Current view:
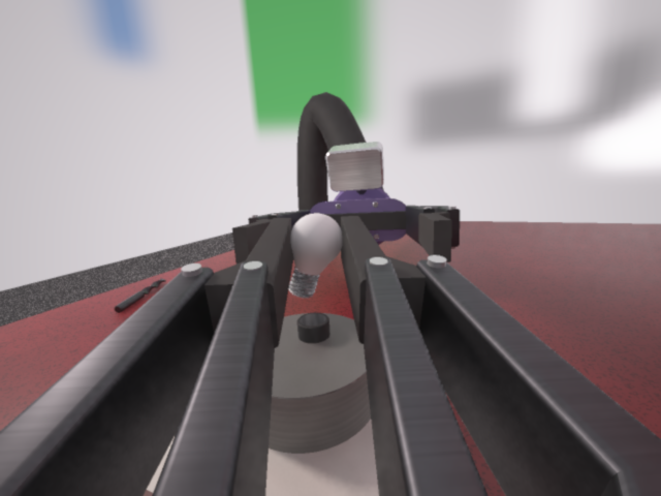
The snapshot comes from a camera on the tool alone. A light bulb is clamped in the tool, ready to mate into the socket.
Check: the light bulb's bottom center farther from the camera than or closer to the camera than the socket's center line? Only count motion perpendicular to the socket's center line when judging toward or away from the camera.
closer
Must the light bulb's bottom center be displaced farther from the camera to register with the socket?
yes
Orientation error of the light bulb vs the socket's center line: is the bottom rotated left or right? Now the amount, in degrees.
19 deg left
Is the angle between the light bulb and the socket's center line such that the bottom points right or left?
left
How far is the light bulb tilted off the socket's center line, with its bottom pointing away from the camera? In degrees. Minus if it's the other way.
+8
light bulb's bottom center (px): (301, 291)
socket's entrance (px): (313, 319)
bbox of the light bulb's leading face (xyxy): [288, 285, 313, 298]
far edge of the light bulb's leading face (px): (301, 285)
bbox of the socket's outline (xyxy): [300, 313, 325, 325]
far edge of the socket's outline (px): (312, 313)
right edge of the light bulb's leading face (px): (313, 294)
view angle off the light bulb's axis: 62 deg
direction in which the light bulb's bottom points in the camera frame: [-0.29, 0.91, 0.31]
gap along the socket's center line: 0.0172 m
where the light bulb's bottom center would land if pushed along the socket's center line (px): (303, 325)
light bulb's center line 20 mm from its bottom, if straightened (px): (297, 248)
